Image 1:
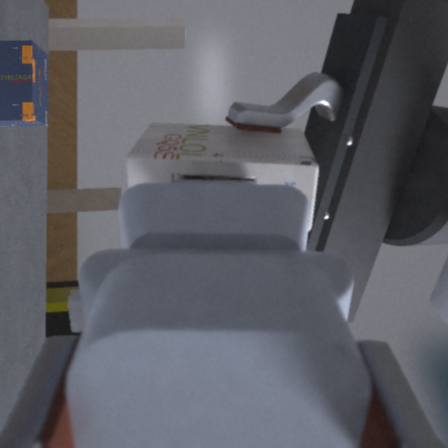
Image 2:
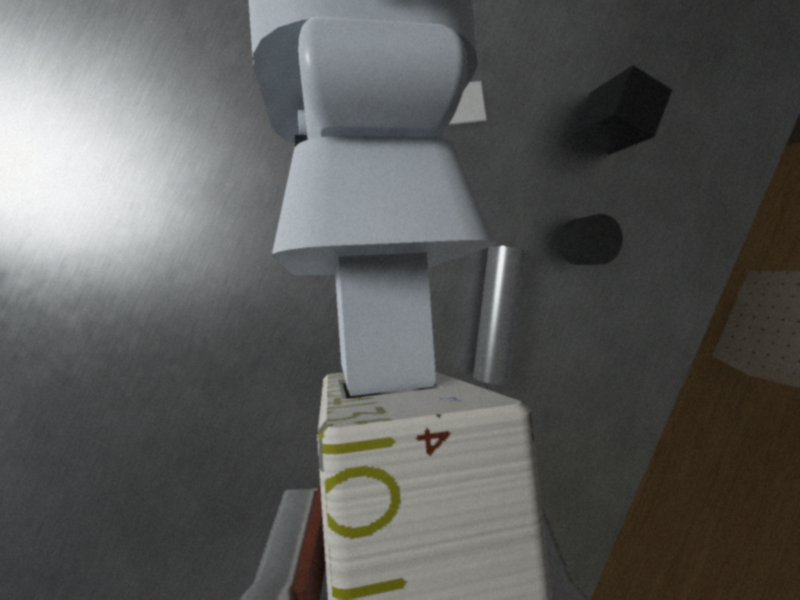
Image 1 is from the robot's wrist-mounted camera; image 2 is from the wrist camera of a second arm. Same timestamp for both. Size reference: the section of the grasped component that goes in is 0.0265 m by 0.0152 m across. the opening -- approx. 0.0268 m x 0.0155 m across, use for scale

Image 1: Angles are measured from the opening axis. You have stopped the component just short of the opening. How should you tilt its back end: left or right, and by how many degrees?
Left, 5°
